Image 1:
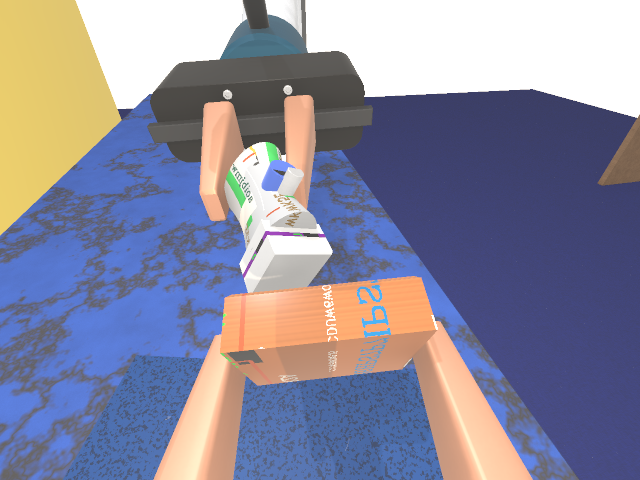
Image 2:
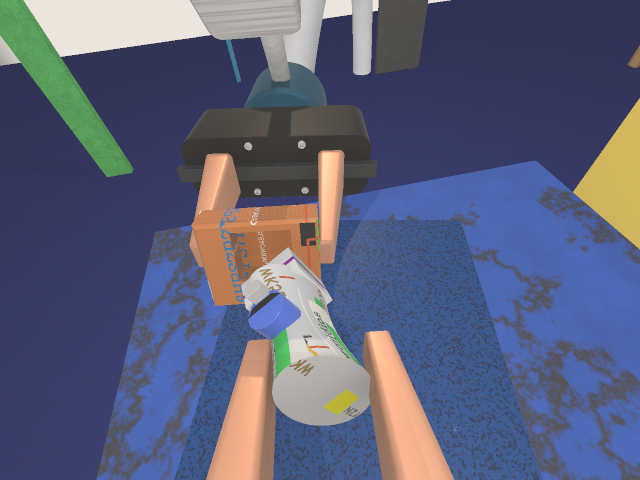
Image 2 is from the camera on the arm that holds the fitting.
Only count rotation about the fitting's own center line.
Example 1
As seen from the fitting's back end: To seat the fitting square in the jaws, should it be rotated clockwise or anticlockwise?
clockwise

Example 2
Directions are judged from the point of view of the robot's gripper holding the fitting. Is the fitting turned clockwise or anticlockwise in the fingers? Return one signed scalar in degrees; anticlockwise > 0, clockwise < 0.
+32

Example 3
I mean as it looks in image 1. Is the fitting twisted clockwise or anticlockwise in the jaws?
clockwise

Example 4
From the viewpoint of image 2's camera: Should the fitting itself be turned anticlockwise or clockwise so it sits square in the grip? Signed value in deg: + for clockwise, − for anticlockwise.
+32
